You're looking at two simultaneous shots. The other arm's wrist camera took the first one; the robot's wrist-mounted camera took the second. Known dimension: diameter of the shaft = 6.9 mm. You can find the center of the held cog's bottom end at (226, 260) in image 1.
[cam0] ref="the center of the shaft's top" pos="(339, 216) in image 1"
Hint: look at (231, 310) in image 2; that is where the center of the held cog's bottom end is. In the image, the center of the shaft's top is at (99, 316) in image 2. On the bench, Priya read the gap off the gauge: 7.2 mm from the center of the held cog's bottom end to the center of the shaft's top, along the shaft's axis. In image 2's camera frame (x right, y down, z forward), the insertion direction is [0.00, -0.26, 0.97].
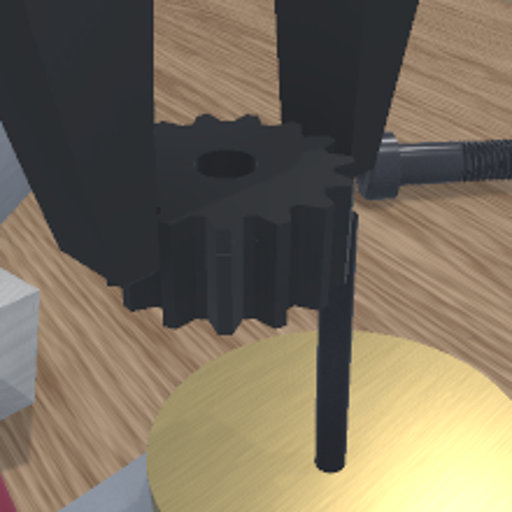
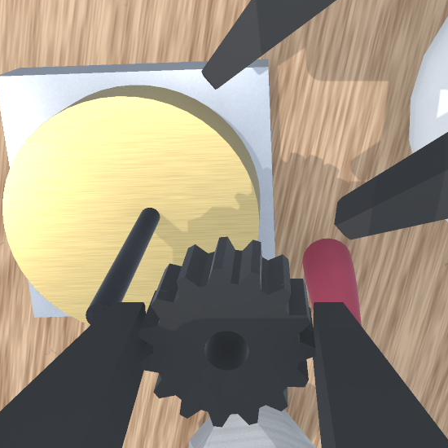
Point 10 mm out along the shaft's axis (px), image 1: (341, 165)
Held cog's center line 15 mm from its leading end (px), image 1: (225, 169)
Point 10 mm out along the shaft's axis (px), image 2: (87, 341)
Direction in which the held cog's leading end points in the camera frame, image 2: [0.00, -0.22, 0.97]
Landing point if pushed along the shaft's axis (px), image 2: (233, 293)
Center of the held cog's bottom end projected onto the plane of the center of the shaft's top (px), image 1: (227, 301)
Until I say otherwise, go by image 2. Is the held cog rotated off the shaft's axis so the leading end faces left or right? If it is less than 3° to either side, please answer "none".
none
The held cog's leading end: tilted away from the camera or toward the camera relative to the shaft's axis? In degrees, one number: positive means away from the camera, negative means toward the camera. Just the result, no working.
2
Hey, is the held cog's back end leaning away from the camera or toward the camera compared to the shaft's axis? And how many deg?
Toward, 2°
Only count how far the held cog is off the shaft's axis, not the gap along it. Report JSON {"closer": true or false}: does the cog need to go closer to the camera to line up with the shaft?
{"closer": false}
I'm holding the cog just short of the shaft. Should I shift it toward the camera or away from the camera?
I should shift it away from the camera.
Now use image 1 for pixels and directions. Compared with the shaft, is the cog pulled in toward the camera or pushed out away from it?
Pulled in
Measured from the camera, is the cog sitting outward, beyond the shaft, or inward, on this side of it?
Inward
